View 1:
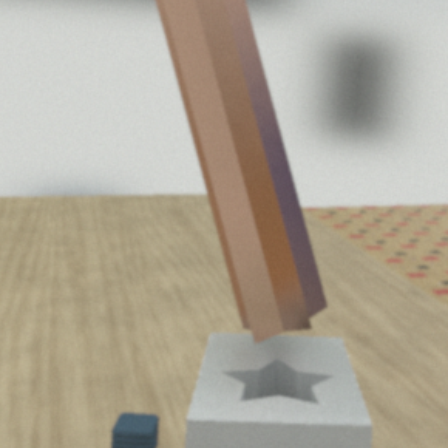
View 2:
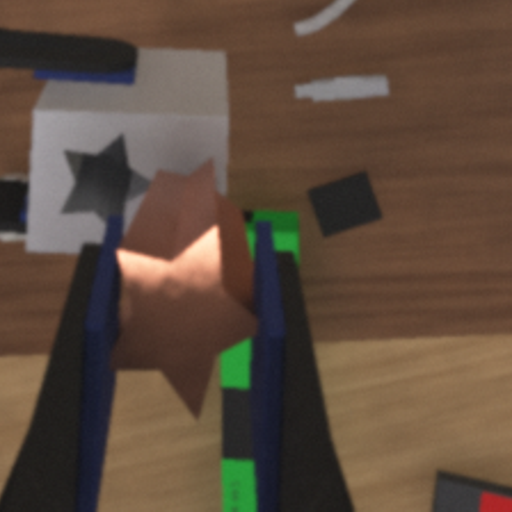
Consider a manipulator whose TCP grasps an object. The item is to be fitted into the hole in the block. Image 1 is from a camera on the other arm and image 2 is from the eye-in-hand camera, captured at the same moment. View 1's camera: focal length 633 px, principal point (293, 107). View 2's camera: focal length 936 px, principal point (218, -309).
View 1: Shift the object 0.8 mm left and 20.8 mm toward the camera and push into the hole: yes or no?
No. Swing the object's back end 18 degrees right, pivoting on its tip. Twist it 4 degrees counterclockwise, as seen from its back end. Then make that move, and guide it straight in.
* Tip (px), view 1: (285, 322)
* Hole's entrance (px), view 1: (278, 381)
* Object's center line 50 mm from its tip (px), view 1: (229, 114)
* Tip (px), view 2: (193, 205)
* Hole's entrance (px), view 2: (104, 183)
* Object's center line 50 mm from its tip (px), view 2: (188, 243)
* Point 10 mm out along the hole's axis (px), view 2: (99, 204)
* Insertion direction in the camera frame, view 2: [-0.01, 0.07, 1.00]
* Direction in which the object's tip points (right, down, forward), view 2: [-0.01, 0.37, 0.93]
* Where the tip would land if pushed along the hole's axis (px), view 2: (193, 194)
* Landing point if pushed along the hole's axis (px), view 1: (283, 345)
